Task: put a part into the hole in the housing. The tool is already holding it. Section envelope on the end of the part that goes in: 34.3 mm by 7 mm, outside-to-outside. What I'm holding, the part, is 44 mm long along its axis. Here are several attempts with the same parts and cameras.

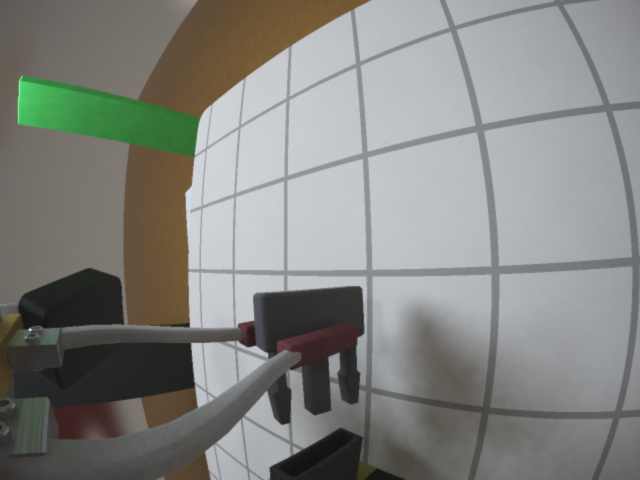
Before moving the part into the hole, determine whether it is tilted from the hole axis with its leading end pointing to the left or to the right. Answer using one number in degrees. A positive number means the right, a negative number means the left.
6
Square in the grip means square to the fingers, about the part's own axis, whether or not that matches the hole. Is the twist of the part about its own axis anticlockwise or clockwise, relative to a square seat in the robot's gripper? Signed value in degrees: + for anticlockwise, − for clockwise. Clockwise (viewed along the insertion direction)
-14
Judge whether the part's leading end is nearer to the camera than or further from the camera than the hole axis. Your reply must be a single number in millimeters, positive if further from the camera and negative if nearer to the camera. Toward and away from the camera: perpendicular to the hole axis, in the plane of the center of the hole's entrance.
2
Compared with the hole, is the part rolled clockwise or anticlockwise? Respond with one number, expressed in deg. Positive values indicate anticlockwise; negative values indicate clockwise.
-19
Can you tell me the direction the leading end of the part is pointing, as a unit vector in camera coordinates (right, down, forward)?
[0.05, 0.99, -0.12]

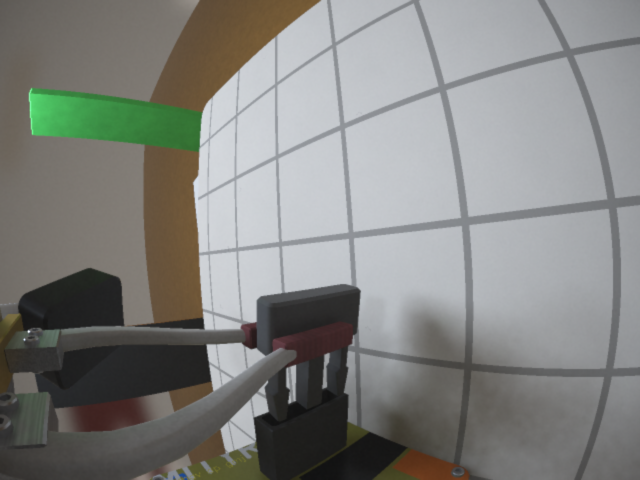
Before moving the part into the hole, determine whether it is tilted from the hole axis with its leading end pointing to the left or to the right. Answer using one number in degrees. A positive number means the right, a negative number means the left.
-3
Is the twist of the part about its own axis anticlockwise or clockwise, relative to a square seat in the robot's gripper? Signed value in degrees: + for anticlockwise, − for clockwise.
-4
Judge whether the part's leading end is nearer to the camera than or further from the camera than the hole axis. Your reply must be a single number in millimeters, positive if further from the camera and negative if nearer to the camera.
-2
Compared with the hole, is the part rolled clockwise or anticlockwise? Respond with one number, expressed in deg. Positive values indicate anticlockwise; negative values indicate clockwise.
-4
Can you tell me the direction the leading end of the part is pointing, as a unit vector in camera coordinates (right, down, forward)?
[-0.05, 1.00, 0.08]

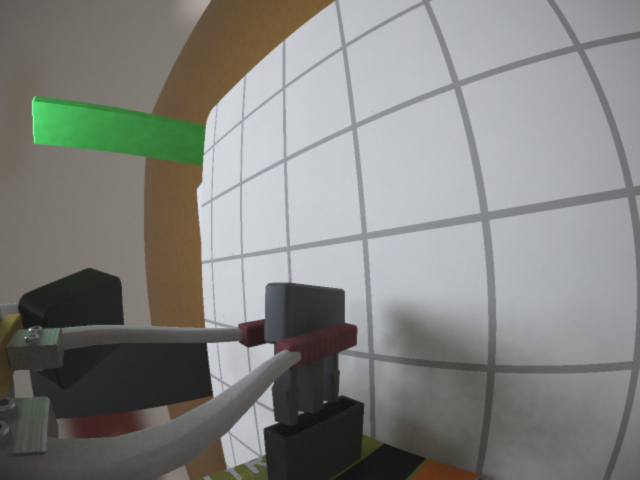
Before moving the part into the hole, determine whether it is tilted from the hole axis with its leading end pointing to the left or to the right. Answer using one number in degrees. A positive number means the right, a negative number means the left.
0
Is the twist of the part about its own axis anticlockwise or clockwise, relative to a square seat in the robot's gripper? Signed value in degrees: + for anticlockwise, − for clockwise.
15
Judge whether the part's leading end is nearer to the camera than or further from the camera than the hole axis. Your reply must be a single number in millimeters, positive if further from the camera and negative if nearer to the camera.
-2
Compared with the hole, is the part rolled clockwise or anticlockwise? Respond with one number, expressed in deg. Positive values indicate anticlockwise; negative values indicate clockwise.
16
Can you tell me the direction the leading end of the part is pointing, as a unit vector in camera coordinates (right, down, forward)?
[0.00, 0.98, -0.22]

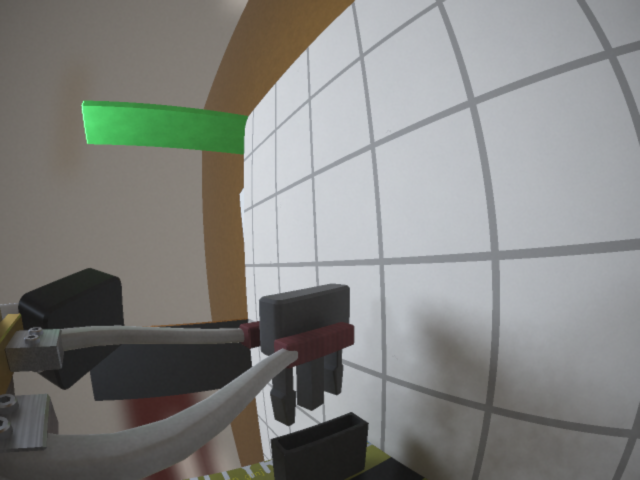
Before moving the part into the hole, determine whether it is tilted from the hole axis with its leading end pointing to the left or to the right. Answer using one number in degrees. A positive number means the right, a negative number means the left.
0
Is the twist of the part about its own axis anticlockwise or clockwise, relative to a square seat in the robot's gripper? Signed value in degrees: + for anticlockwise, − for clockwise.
8
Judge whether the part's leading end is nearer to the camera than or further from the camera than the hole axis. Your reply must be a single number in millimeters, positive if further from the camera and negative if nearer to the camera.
-2
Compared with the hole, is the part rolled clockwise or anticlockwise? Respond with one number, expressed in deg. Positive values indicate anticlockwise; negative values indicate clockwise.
20
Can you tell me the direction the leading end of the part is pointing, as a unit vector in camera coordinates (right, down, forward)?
[0.00, 1.00, 0.00]

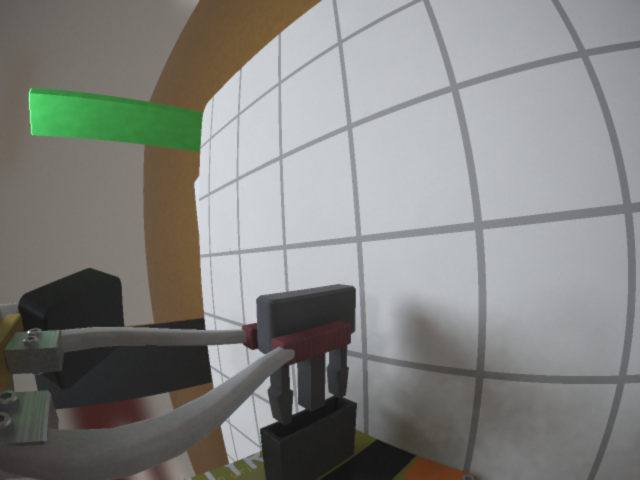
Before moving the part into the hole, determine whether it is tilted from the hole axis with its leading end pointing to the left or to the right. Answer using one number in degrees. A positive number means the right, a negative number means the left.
0
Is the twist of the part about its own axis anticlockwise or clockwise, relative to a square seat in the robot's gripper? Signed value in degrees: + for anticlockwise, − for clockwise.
0
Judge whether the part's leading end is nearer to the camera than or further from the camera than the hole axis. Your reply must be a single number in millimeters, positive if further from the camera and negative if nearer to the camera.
0
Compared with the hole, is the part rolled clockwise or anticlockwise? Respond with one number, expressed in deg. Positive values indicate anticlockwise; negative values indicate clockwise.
0
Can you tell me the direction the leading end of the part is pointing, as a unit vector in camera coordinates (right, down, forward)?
[0.00, 1.00, 0.00]

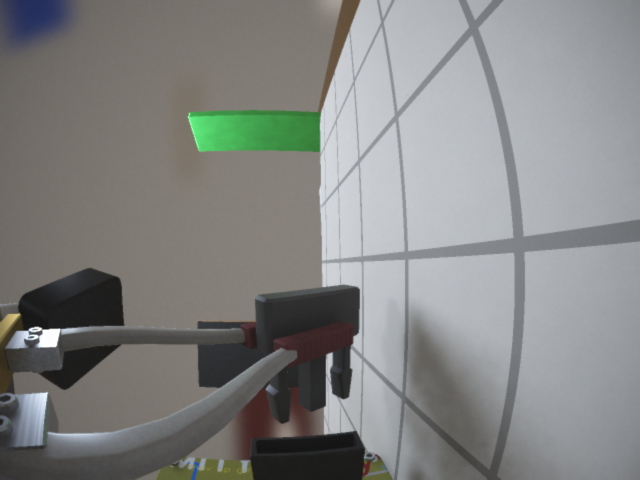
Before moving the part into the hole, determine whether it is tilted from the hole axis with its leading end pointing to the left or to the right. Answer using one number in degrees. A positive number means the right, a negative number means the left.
0
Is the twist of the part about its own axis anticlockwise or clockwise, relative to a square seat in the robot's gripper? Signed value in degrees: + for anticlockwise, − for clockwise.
-6
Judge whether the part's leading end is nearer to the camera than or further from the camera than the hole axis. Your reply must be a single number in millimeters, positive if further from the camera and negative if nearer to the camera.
10
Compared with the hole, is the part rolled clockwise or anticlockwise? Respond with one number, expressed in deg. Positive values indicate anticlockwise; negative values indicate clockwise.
30
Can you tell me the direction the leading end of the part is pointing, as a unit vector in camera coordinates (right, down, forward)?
[0.00, 1.00, 0.00]

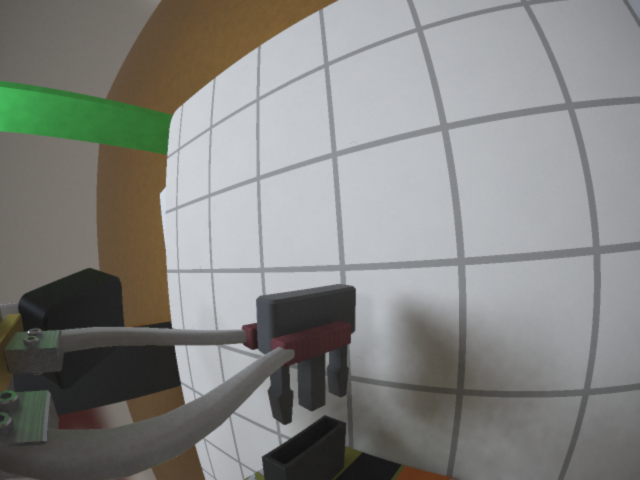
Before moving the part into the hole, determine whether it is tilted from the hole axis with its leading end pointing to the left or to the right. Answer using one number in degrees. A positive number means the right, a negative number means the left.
0
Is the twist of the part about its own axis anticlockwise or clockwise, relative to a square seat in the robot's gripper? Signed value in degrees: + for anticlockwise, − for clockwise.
0
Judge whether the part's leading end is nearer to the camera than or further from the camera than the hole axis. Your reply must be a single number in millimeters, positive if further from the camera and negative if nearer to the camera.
-1
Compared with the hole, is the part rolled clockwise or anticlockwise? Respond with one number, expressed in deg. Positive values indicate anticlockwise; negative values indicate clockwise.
-9
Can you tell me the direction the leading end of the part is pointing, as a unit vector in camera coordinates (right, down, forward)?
[0.00, 1.00, 0.00]

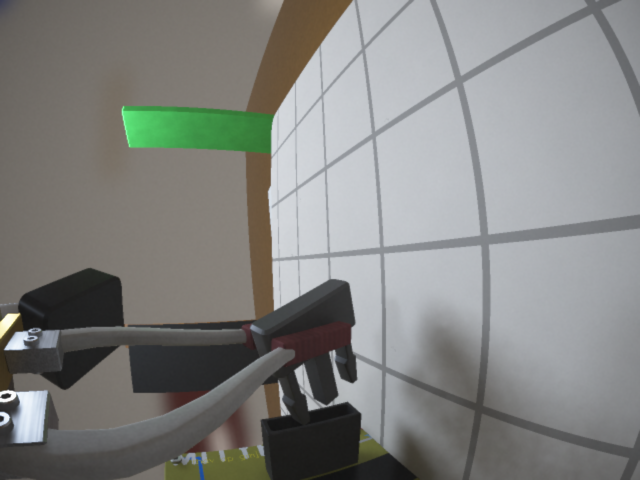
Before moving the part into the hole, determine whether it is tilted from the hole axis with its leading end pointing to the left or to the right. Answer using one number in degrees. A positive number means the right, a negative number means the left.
11
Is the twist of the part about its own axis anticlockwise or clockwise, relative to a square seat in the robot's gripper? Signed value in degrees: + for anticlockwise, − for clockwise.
0
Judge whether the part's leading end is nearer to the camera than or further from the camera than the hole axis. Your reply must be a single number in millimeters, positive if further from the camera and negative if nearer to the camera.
1
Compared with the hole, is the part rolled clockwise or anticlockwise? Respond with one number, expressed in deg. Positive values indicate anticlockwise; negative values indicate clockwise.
20
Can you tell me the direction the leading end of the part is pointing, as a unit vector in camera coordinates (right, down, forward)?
[0.18, 0.95, 0.24]
